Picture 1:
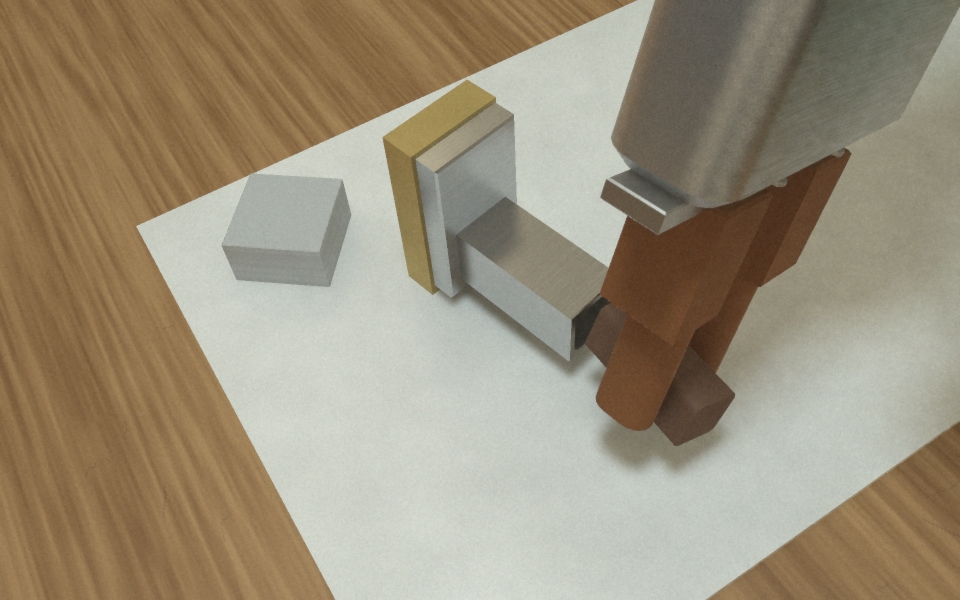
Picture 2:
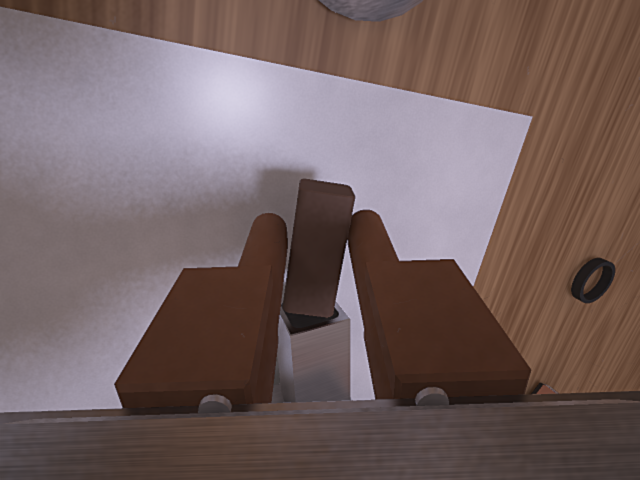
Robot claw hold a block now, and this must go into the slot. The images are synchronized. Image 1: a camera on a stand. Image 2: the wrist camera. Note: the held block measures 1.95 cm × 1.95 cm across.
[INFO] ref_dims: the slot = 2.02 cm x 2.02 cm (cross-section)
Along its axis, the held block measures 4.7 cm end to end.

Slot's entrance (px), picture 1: (594, 319)
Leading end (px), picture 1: (612, 319)
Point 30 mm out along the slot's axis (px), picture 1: (663, 369)
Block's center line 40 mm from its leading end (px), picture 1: (690, 404)
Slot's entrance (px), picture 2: (309, 309)
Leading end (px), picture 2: (307, 302)
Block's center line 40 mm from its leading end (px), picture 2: (323, 205)
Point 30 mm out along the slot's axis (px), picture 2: (305, 244)
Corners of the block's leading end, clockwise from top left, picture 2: (285, 288), (329, 294), (332, 318), (283, 312)
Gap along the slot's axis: 6.3 mm
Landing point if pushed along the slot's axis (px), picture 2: (308, 315)
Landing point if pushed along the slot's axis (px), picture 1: (598, 309)
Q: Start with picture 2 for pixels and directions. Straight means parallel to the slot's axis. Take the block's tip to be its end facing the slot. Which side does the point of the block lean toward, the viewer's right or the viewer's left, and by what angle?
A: The viewer's left, 11°
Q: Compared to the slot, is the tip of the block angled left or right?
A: Left.
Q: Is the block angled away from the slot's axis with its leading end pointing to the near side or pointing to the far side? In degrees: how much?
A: Near side, 5°
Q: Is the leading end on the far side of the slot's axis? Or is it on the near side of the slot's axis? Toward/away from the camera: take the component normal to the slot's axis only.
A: Near side
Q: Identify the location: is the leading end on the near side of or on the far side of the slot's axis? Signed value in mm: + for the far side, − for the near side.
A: -4.3
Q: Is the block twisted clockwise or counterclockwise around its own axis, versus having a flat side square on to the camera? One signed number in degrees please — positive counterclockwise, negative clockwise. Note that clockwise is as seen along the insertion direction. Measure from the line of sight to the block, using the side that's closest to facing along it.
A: 4
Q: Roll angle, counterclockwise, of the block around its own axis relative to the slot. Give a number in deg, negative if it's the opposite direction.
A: -21
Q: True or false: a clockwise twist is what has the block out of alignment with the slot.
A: True
